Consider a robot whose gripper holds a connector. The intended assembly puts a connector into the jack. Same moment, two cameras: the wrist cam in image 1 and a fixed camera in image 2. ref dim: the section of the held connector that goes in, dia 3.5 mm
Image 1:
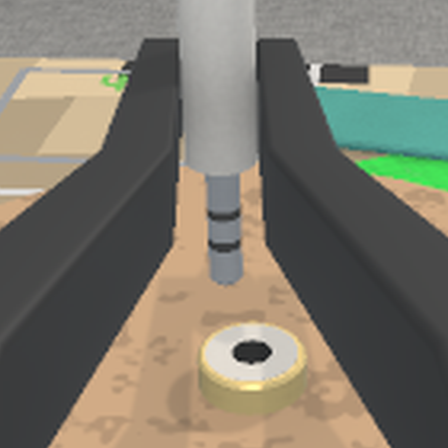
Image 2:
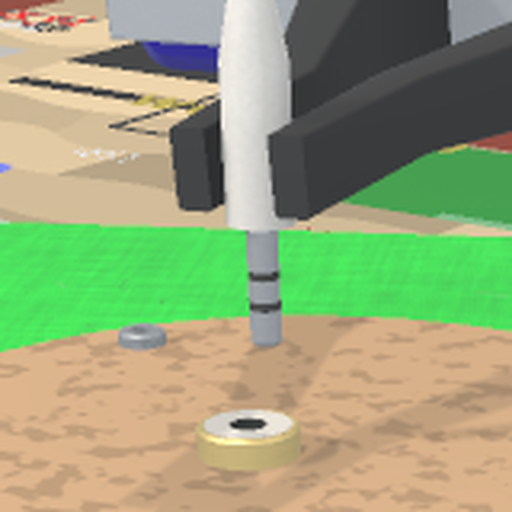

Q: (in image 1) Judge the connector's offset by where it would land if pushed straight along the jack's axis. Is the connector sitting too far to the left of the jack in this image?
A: Yes
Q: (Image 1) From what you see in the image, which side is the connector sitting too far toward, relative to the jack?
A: The left
